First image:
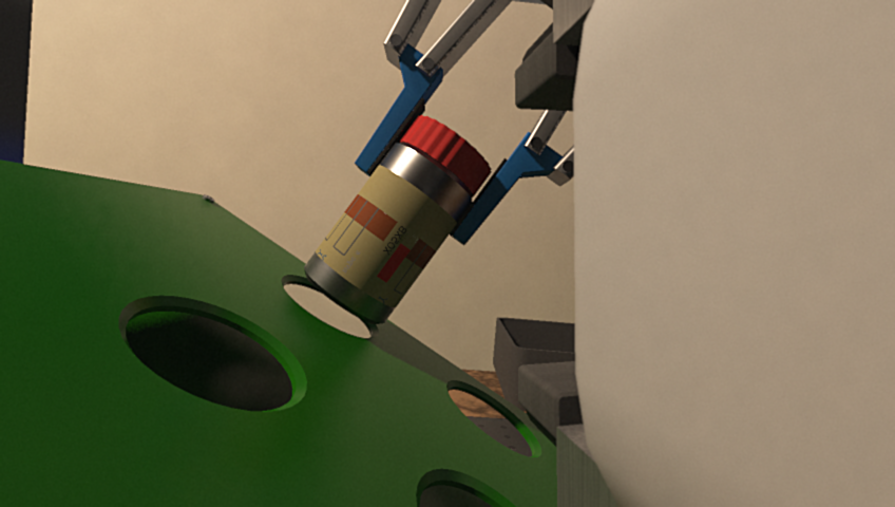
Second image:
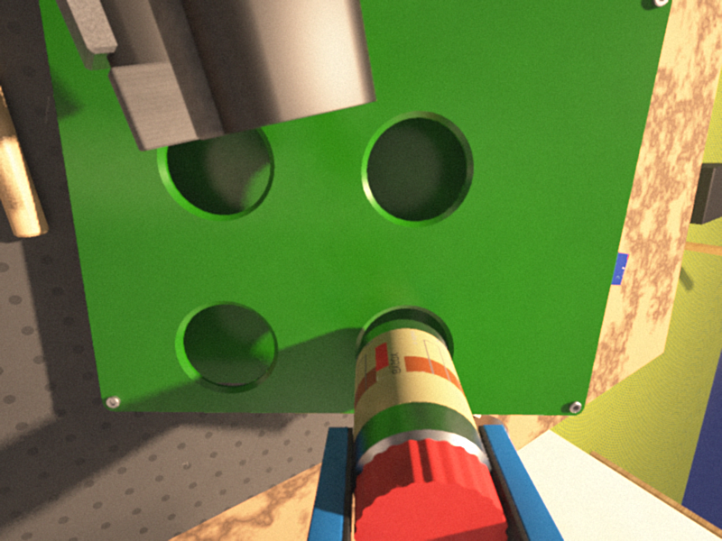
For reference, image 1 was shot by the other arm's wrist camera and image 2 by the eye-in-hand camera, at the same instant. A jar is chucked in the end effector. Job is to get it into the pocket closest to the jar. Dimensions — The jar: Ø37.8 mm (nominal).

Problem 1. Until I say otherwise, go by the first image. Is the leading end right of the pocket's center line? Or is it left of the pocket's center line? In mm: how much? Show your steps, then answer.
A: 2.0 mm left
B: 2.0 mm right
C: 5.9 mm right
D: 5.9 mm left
Leading end at (342, 298), pocket at (331, 305)
Gap along the axis ≈ 4.6 mm
Pushed straight in, it lands at (336, 308)
Its miss has a component of 5.1 px right
Scale that way ≈ 2.6 px/mm
Offset = 5.1 / 2.6 = 2.0 mm
=> B
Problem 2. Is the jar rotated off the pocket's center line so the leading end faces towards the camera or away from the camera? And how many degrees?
towards, 5 degrees
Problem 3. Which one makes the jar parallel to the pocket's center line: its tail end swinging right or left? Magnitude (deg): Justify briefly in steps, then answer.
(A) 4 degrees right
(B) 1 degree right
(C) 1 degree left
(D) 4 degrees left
Leading end at (342, 298)
50 mm back along its center line: (418, 195)
If it were straight, that would be at (412, 190)
The difference has a component of 8.0 px right
At about 2.6 px/mm, that's 8.0 / 2.6 = 3.1 mm
Its tail end leans asin(3.1 / 50) = 4° that way, so its leading end points left
=> D
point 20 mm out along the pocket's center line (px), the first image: (359, 262)
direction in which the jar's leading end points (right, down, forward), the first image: [-0.59, 0.81, -0.04]
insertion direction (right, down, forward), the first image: [-0.55, 0.83, 0.06]
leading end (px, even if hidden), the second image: (401, 357)
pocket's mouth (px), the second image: (404, 352)
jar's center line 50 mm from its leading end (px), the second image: (416, 454)
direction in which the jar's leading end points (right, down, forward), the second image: [0.01, -0.35, 0.94]
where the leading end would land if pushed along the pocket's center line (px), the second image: (400, 352)
